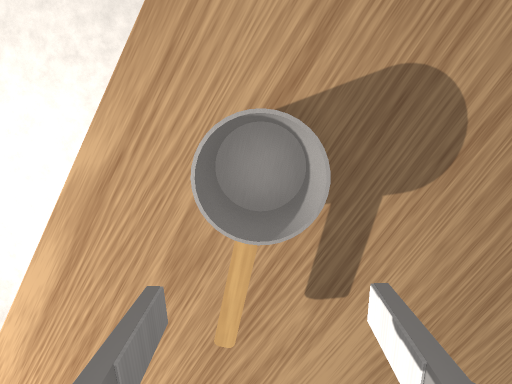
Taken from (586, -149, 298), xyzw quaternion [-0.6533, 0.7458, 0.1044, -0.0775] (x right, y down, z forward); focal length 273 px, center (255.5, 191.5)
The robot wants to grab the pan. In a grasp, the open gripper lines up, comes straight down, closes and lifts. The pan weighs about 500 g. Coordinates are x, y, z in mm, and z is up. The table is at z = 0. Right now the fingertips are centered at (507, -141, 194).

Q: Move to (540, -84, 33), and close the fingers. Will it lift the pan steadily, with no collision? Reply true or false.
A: true

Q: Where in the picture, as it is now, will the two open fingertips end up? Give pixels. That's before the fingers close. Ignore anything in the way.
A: (157, 176) and (247, 174)

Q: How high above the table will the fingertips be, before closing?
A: 33 mm

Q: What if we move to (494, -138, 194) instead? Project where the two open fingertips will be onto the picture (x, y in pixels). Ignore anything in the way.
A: (164, 329) and (361, 327)

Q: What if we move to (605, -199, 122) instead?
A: (264, 77) and (416, 72)

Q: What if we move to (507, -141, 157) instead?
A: (187, 263) and (344, 260)

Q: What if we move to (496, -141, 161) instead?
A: (189, 284) and (347, 282)
